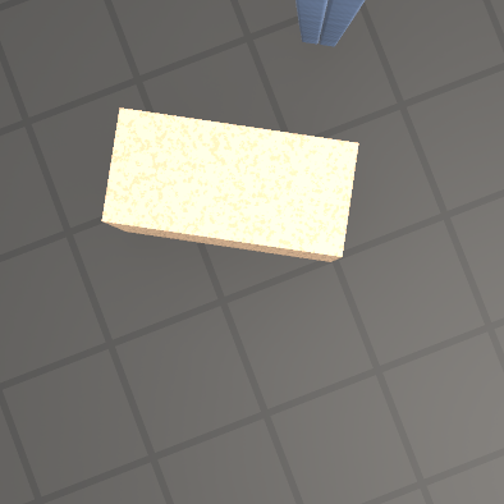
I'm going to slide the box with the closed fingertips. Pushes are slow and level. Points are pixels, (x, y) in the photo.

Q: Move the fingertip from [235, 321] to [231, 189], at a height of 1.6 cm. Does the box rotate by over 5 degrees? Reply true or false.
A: false

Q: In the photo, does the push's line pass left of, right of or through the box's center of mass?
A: Through it

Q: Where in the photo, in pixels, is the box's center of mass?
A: [233, 190]
